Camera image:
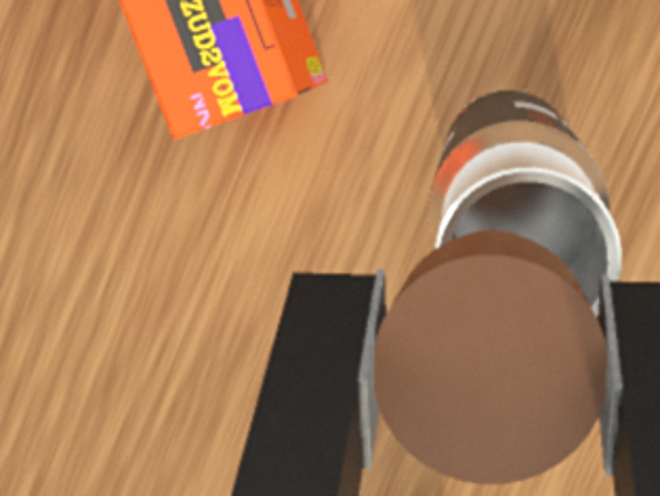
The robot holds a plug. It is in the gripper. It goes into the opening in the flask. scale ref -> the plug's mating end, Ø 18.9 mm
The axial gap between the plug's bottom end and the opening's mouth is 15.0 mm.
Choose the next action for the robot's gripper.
Move the plug 4.4 mm right. Then guide it straight in.
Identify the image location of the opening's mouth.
(528, 260)
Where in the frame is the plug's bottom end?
(492, 295)
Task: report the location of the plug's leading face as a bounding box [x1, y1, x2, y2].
[425, 229, 559, 360]
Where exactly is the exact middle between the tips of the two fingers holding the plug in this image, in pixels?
(491, 314)
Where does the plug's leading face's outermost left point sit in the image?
(425, 295)
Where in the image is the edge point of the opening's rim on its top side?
(528, 181)
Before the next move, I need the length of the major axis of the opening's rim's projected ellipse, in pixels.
159 px
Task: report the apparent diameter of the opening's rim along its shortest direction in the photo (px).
155 px
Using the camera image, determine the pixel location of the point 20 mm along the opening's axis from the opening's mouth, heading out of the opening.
(536, 305)
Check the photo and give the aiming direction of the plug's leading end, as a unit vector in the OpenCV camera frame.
[0.01, -0.12, 0.99]
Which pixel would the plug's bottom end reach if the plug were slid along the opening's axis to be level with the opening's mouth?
(491, 263)
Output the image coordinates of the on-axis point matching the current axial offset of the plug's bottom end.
(534, 292)
